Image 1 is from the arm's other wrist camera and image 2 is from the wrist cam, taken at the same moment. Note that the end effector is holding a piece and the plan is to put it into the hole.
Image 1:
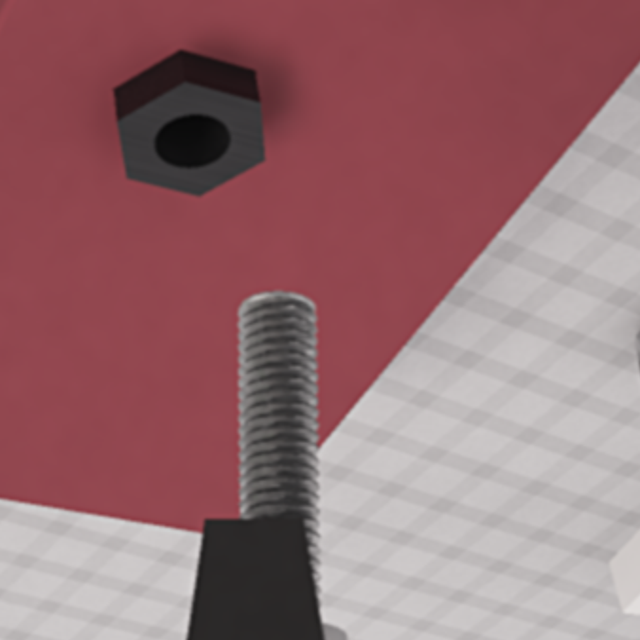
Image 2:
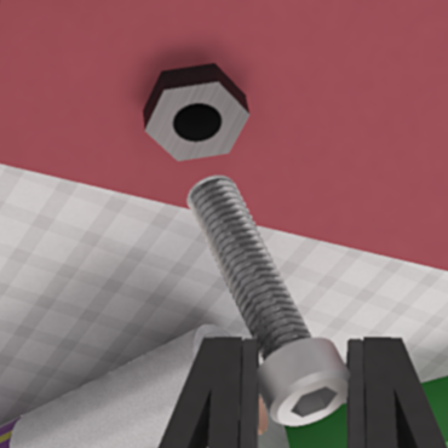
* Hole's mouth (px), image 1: [192, 141]
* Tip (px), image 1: [277, 306]
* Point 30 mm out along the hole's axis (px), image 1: [232, 442]
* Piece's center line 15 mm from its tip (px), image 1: [279, 494]
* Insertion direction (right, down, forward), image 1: [-0.11, -0.76, 0.64]
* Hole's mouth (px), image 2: [197, 122]
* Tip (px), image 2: [210, 192]
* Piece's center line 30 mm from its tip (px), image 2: [312, 399]
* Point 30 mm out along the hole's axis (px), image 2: [225, 296]
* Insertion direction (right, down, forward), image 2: [-0.16, -0.77, 0.62]
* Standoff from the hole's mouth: 18.1 mm
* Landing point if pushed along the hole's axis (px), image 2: [194, 92]
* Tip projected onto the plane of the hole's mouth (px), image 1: [250, 136]
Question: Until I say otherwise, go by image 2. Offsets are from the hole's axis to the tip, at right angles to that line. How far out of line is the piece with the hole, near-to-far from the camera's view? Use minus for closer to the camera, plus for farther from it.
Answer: -4.7 mm
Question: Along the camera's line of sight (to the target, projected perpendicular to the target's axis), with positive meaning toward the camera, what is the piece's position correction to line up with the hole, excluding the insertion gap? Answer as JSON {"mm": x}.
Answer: {"mm": -4.7}
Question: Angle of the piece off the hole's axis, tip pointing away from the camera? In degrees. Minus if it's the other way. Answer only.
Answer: -7
